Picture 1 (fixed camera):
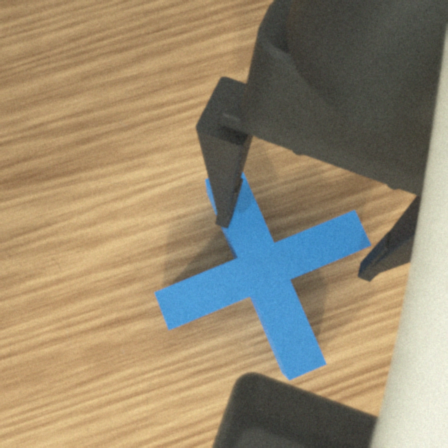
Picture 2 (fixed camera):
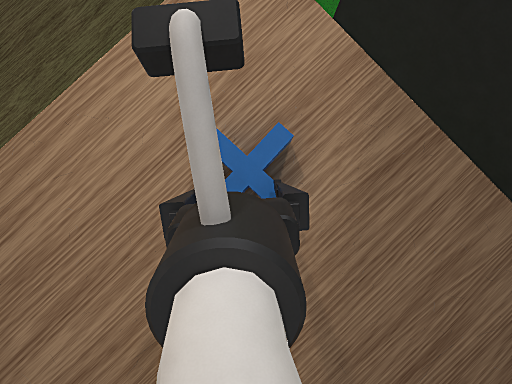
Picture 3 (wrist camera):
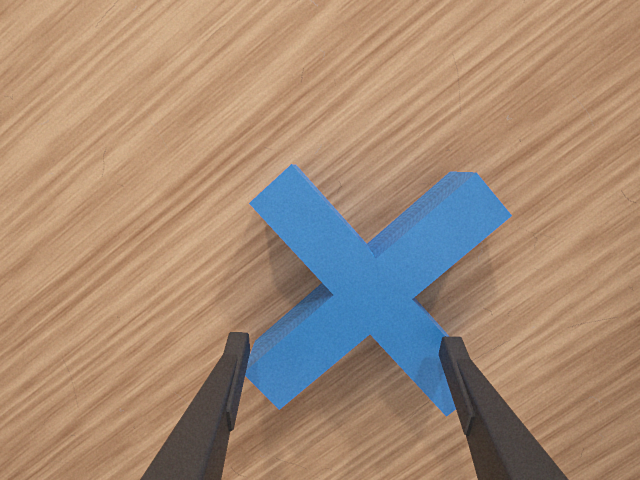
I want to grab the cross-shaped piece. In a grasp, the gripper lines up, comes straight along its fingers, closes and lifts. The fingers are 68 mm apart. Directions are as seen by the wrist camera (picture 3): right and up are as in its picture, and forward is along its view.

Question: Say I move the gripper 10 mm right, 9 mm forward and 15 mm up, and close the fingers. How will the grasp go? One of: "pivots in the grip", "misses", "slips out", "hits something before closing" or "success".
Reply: success

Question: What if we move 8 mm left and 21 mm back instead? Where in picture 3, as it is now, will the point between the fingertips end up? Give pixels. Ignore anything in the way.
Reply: (323, 360)

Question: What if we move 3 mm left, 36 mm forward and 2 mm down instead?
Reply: (333, 328)
